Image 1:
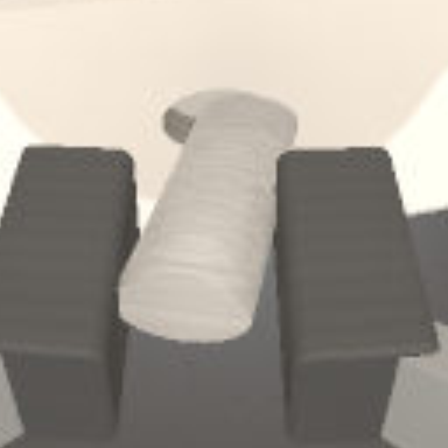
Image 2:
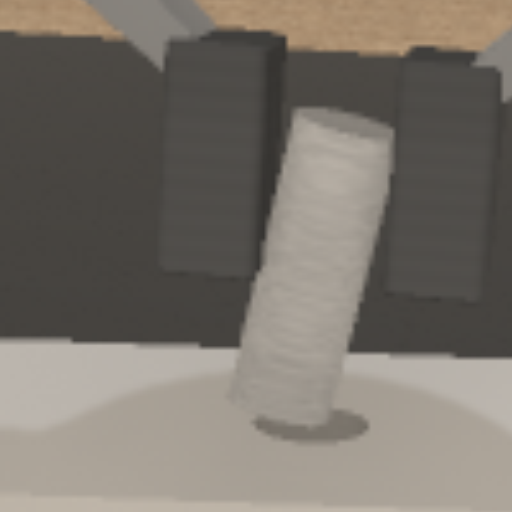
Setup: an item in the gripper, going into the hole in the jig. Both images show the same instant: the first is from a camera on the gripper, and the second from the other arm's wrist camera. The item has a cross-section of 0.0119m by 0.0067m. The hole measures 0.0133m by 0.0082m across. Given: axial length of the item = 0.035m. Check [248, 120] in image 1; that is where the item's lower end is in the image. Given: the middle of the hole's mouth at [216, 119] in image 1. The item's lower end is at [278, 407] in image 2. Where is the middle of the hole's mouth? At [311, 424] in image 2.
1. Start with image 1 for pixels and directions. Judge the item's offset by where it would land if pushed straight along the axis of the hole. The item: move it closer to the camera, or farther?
Farther
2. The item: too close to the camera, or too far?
Too close
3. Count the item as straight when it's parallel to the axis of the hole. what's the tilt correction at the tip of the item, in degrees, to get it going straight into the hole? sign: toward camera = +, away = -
-2.8°
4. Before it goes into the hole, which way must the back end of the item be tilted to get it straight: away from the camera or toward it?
The back end must be tilted 2.8° toward the camera.
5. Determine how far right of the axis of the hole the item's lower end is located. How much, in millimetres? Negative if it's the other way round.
3.8
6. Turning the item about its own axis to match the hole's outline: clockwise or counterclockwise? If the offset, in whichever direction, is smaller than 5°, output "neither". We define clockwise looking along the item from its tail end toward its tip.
Counterclockwise
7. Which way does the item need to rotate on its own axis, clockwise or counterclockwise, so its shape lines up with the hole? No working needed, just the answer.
Counterclockwise
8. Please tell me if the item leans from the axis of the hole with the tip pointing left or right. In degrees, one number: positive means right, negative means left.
10.5
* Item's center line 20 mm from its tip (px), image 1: [215, 213]
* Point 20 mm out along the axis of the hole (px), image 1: [214, 202]
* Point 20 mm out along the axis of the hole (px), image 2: [317, 268]
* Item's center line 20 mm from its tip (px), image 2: [317, 251]
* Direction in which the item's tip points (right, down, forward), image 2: [-0.25, 0.89, 0.37]
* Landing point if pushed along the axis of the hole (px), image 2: [278, 425]
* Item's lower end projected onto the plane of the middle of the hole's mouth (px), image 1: [247, 111]
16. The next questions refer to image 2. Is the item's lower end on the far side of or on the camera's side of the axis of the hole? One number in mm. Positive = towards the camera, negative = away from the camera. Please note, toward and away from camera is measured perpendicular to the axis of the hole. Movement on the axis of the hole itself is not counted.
0.5
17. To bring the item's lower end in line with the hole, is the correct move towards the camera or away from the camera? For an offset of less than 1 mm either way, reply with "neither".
neither
